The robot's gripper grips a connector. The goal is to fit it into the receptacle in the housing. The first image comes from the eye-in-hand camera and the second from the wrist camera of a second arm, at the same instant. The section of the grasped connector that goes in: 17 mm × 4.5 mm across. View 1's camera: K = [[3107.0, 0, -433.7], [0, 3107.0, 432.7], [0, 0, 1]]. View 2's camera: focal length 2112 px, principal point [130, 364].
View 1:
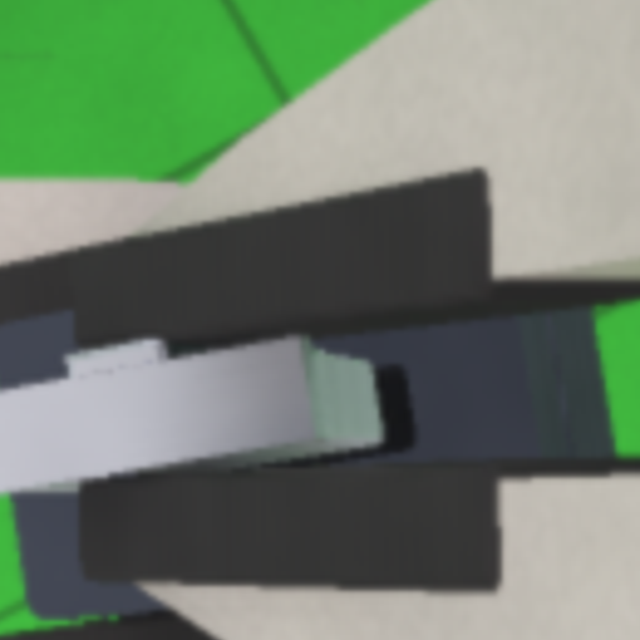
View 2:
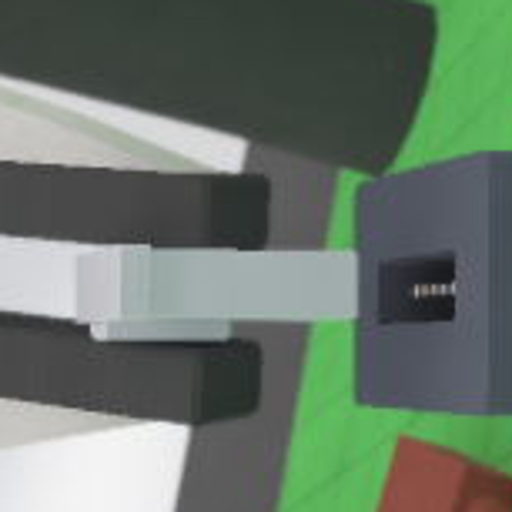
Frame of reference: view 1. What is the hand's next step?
It's lined up and straight, so guide it straight in.
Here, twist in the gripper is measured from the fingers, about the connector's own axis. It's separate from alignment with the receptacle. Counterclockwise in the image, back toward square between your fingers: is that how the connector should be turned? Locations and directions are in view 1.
No
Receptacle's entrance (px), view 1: [257, 432]
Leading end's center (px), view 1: [222, 428]
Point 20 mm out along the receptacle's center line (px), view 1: [143, 421]
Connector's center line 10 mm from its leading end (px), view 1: [165, 423]
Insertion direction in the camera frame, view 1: [0.48, 0.03, 0.88]
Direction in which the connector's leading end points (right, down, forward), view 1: [0.48, 0.02, 0.88]
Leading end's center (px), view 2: [325, 288]
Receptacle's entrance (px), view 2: [413, 289]
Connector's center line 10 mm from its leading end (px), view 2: [189, 287]
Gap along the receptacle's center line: 7 mm
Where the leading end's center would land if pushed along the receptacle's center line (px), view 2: [413, 289]
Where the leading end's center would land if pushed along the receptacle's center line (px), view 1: [257, 431]
